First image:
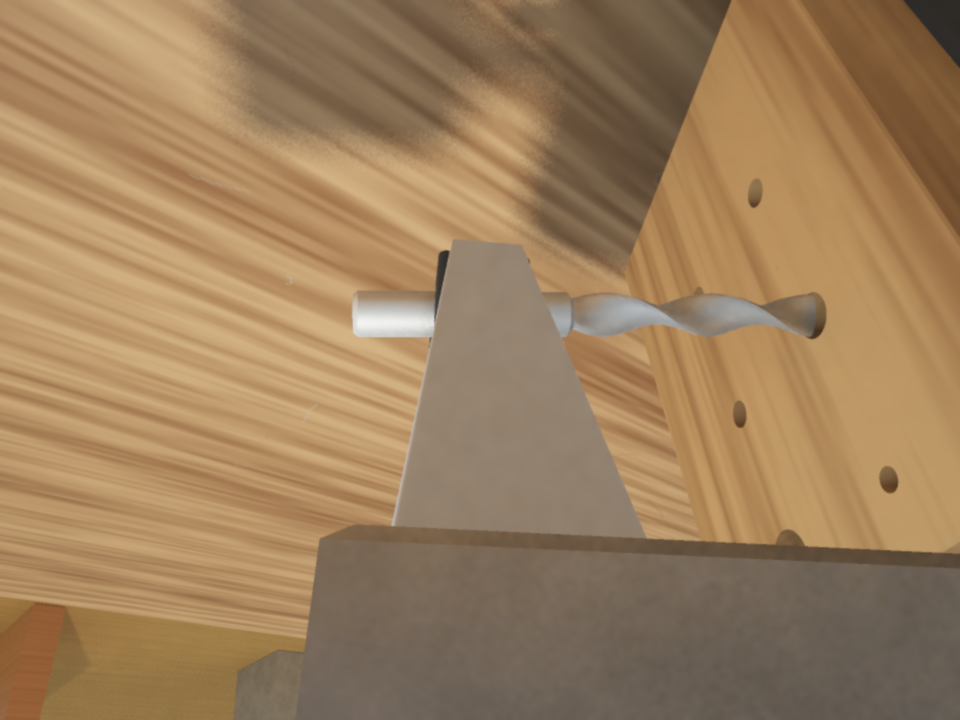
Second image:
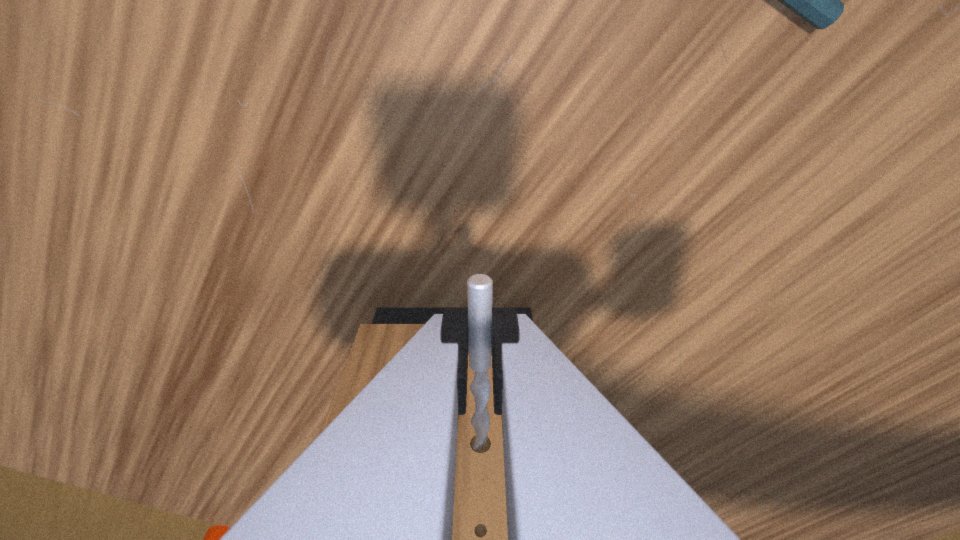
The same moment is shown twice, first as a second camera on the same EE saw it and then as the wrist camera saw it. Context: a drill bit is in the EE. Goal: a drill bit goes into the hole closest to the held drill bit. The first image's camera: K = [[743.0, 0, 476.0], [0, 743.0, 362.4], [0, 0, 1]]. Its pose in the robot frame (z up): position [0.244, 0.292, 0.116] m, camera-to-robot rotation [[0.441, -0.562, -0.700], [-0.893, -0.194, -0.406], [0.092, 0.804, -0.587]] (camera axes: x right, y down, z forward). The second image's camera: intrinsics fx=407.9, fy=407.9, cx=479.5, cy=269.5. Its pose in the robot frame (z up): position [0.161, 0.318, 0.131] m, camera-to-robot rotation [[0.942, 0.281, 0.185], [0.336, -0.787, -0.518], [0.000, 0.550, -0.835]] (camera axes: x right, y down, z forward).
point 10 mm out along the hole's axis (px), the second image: (480, 422)
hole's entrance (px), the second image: (480, 443)
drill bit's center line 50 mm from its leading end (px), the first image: (434, 314)
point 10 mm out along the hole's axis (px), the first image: (741, 315)
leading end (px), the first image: (810, 315)
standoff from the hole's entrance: 0.2 mm
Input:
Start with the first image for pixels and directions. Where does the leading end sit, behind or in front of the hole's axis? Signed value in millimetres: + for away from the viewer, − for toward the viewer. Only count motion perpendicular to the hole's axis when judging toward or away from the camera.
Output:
0.2
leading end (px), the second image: (480, 442)
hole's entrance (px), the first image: (812, 315)
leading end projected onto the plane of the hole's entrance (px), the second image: (480, 443)
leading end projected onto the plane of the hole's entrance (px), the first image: (811, 315)
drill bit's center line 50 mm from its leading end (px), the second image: (479, 314)
